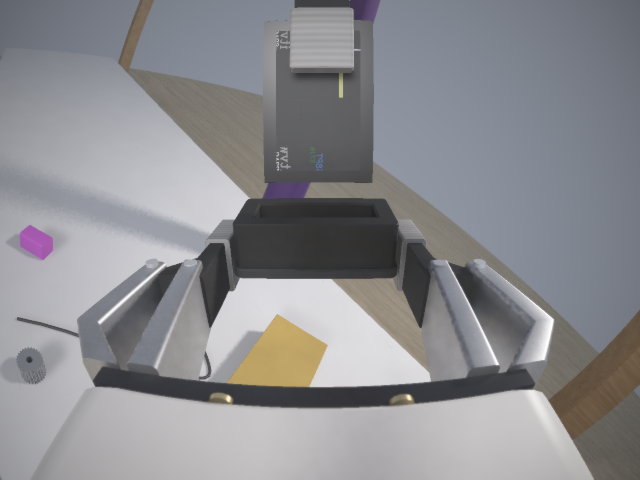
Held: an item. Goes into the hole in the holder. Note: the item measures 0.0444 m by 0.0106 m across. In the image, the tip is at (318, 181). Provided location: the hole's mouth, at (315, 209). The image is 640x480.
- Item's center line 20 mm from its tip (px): (318, 133)
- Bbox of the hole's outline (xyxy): [253, 203, 377, 217]
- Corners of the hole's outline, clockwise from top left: (260, 203), (371, 203), (377, 216), (253, 217)
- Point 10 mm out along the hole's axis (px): (315, 186)
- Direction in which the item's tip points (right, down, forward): [0.00, 0.96, 0.29]
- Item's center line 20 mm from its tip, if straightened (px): (318, 134)
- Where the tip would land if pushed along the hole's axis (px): (318, 205)
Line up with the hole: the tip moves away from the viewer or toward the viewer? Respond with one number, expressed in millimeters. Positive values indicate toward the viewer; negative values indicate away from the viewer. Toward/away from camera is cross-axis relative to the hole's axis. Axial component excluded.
4.5
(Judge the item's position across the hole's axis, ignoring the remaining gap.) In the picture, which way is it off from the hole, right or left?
right
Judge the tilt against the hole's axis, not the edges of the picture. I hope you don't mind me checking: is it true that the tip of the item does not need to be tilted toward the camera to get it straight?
Yes
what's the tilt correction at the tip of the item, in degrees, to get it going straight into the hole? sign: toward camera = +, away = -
-9°
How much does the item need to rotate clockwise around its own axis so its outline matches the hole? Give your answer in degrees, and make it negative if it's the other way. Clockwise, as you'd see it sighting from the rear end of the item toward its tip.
-1
